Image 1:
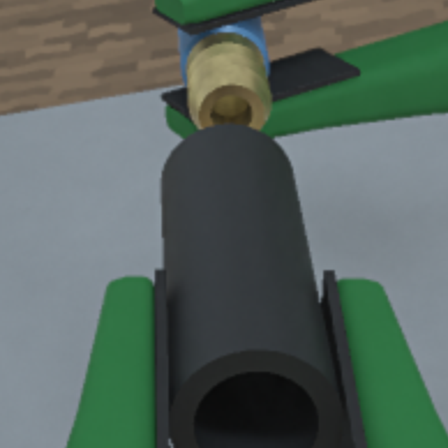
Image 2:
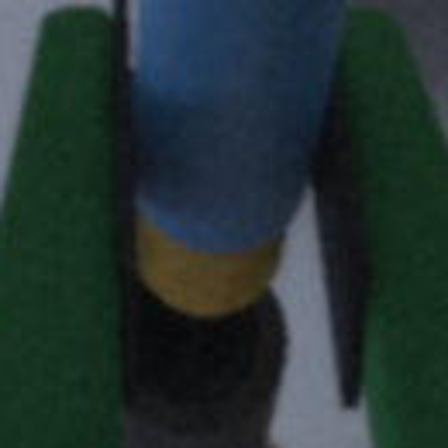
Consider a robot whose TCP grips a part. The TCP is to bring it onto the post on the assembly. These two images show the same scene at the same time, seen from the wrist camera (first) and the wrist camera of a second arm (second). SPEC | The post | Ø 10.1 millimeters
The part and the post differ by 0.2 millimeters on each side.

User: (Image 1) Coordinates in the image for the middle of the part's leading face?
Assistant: (227, 183)
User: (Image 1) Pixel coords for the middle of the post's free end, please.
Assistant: (231, 114)
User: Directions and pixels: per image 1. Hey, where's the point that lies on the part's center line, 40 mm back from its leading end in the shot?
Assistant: (252, 395)
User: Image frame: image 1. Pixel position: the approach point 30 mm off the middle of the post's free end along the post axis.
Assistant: (248, 236)
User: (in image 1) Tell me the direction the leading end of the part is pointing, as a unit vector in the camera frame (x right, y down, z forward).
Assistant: [0.01, -0.36, 0.93]
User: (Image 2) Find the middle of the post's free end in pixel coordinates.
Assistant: (205, 258)
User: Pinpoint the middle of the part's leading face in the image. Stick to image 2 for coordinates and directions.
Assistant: (189, 334)
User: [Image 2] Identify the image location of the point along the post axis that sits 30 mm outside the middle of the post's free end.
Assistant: (183, 410)
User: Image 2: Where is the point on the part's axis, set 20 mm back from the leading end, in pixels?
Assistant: (176, 425)
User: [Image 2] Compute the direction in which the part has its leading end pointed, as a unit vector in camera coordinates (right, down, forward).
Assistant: [0.01, -0.60, -0.80]
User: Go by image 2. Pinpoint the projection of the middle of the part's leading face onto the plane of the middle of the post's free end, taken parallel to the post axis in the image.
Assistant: (202, 237)
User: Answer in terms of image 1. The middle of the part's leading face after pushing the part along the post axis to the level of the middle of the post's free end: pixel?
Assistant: (219, 114)
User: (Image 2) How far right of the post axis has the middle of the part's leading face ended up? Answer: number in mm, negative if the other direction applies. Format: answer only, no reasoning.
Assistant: -0.4
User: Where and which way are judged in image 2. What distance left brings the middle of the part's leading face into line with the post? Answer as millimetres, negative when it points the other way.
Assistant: -0.4
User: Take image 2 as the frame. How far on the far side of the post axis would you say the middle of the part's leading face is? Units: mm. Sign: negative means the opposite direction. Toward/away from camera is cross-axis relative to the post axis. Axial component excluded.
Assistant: 1.5
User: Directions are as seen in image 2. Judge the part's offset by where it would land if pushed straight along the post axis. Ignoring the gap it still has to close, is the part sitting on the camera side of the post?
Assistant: No
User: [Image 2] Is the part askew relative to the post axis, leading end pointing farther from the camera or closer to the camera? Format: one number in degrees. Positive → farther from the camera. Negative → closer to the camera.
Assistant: 0
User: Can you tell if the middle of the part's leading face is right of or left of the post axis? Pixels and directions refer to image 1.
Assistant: Left
